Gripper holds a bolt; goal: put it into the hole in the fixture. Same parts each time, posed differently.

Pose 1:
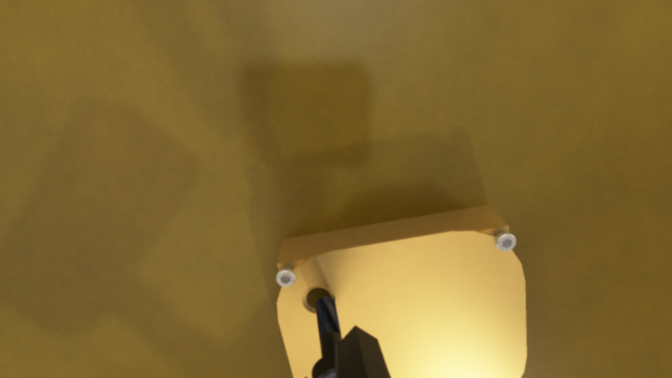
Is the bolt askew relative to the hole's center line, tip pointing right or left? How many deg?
6° left
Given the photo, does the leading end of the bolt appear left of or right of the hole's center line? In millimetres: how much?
2 mm right
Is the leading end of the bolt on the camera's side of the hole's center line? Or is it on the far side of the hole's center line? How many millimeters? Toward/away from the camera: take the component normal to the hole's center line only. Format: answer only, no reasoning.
1 mm to the far side
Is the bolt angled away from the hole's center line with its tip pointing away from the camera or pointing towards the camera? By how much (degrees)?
3° towards

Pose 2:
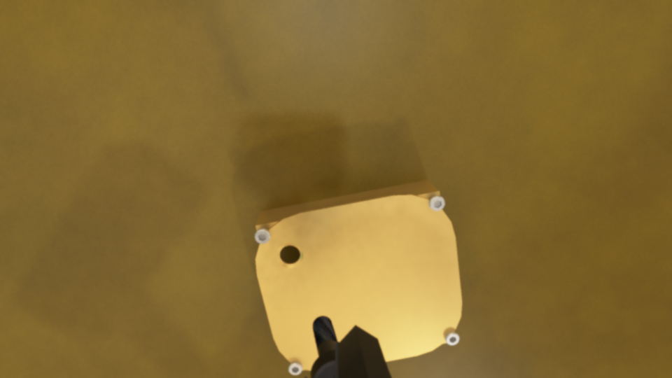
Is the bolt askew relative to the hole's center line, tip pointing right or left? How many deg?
5° left
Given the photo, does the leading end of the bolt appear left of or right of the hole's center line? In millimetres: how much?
11 mm right
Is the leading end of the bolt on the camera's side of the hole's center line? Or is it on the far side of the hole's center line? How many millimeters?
8 mm to the far side
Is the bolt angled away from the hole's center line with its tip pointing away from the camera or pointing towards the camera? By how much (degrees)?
9° away

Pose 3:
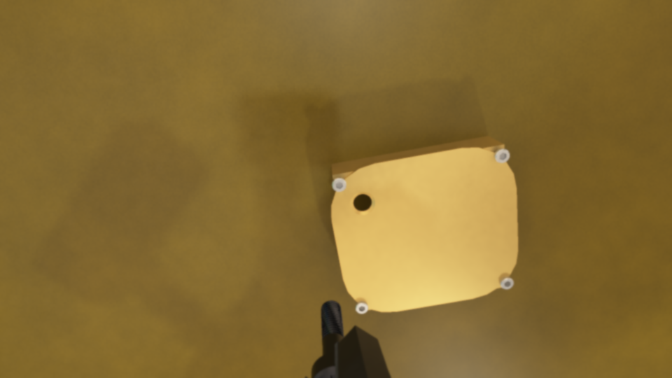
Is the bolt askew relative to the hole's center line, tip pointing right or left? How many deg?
1° left
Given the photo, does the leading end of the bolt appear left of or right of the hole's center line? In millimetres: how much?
15 mm left
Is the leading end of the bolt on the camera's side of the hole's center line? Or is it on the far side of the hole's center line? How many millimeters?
13 mm to the far side
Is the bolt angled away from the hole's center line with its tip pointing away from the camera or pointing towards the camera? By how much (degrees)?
0°

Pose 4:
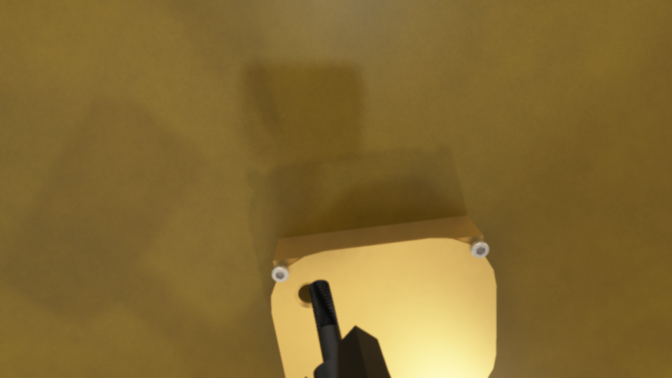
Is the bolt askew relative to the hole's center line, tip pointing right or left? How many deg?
12° left
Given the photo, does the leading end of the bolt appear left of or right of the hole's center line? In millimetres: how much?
3 mm right
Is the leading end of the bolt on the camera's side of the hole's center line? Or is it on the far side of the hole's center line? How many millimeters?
12 mm to the camera's side
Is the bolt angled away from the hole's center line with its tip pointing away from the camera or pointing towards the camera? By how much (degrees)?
20° towards

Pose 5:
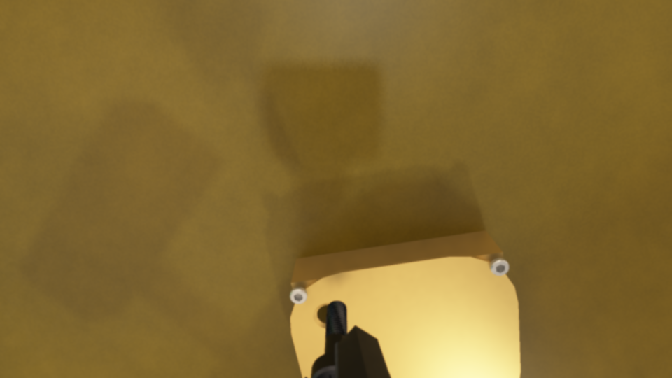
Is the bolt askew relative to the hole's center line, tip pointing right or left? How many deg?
0°
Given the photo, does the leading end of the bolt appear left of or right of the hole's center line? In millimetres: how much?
3 mm right
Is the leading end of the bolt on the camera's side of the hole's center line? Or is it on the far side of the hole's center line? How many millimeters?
9 mm to the camera's side
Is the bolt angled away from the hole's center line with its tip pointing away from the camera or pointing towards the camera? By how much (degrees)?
0°

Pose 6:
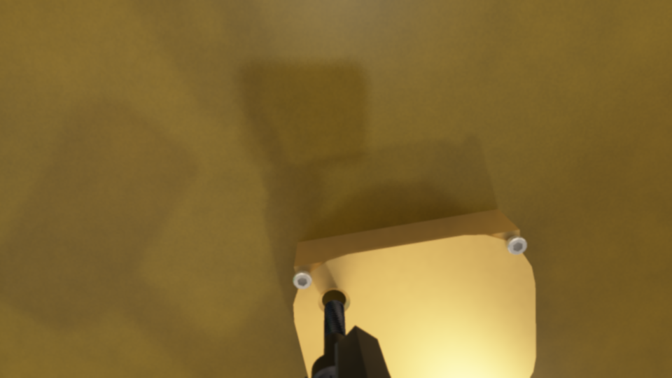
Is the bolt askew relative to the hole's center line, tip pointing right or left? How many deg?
0°
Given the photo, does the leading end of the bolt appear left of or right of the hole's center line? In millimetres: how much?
0 mm
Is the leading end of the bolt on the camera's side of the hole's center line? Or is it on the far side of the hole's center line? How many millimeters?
0 mm
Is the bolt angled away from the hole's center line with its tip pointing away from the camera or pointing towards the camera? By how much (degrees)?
0°
